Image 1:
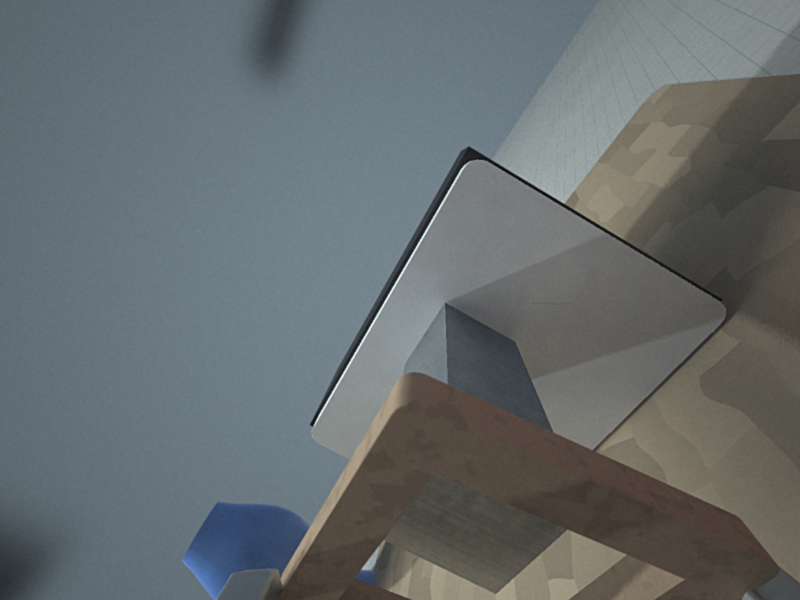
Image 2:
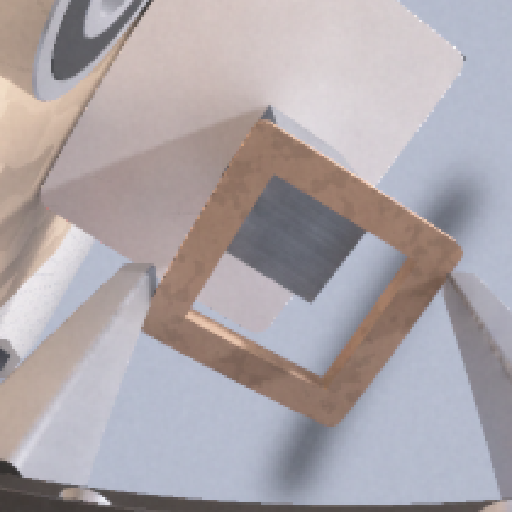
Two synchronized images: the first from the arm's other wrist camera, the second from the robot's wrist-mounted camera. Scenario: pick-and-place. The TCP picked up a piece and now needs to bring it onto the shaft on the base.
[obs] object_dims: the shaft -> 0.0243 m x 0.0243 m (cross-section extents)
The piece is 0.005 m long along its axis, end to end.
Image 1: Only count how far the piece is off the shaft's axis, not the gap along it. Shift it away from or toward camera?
Away
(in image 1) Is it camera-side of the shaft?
Yes.
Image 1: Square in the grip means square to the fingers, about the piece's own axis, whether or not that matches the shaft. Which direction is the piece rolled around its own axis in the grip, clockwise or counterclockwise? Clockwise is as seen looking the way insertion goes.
Clockwise
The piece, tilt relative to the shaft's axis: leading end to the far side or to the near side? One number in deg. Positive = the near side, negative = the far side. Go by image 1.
4
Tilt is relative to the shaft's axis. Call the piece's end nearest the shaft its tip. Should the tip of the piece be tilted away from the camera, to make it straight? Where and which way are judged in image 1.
Yes
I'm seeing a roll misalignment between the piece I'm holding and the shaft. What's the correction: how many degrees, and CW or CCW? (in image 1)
3° CW
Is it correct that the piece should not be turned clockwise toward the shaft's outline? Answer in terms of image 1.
No
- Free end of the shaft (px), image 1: [474, 524]
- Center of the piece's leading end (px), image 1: [482, 553]
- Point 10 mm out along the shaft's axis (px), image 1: [481, 592]
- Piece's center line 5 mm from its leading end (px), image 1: [487, 597]
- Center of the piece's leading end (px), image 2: [299, 280]
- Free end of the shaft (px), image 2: [297, 224]
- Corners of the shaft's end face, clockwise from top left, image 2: [281, 137], [384, 208], [310, 303], [209, 241]
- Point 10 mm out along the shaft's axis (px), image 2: [301, 242]
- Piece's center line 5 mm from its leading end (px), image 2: [301, 290]
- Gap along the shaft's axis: 9.7 mm
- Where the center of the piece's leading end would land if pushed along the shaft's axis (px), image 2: [294, 260]
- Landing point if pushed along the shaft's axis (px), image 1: [475, 490]
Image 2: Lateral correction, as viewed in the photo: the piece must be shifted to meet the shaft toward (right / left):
Right
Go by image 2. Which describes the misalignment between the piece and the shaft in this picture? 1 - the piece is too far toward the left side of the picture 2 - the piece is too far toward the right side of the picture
1
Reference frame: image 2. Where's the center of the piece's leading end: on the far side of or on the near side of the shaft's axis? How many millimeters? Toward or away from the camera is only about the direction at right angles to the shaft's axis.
7.0 mm to the far side
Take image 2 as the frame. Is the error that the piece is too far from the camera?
Yes
